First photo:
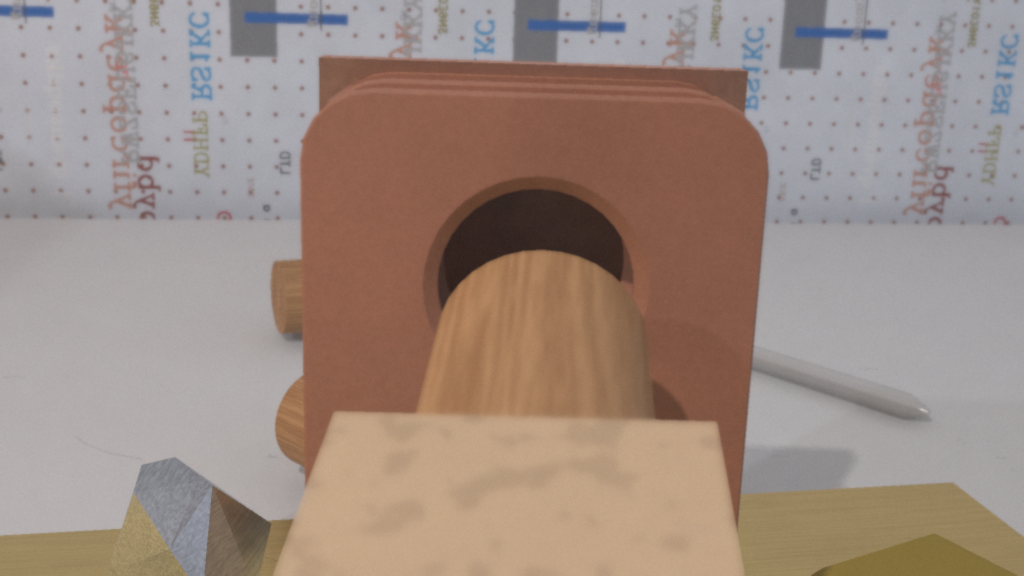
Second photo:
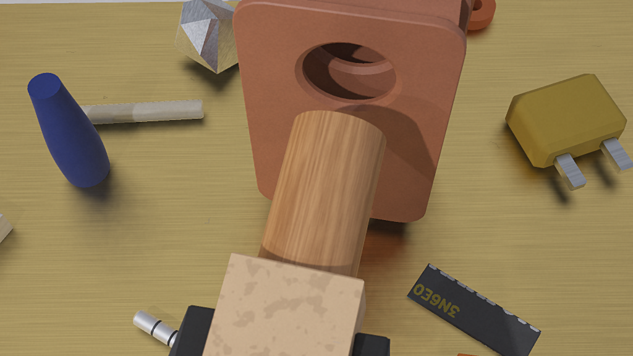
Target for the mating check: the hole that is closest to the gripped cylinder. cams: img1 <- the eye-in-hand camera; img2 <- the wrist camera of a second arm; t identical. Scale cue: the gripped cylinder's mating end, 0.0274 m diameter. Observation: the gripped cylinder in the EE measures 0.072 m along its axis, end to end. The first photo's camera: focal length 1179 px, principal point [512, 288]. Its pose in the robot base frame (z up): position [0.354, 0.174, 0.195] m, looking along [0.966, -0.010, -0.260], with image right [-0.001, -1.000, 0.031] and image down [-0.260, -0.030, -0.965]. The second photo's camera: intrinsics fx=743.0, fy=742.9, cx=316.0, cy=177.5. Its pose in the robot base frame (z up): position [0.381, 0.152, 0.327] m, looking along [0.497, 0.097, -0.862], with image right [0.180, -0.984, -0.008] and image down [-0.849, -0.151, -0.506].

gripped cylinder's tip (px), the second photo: [339, 132]
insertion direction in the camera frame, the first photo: [0.00, -0.26, 0.97]
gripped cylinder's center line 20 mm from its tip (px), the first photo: [535, 429]
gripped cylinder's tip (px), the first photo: [541, 347]
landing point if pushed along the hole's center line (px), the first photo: [538, 310]
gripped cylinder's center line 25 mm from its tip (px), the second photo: [320, 213]

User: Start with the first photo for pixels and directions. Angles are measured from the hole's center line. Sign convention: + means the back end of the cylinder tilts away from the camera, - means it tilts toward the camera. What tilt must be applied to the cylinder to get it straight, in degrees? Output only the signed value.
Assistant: -10.0
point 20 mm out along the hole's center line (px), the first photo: [539, 329]
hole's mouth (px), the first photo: [535, 288]
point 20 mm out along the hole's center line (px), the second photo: [336, 133]

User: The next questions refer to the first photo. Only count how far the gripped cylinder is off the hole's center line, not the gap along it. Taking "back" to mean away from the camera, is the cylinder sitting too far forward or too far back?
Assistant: too far back

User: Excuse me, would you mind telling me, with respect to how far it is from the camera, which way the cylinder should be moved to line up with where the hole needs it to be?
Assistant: Nearer the camera

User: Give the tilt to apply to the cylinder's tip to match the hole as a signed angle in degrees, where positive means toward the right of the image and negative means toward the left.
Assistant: -4.4°
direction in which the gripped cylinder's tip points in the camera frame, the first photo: [0.06, -0.43, 0.90]
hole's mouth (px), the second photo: [347, 78]
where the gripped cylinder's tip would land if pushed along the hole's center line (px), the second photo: [349, 85]
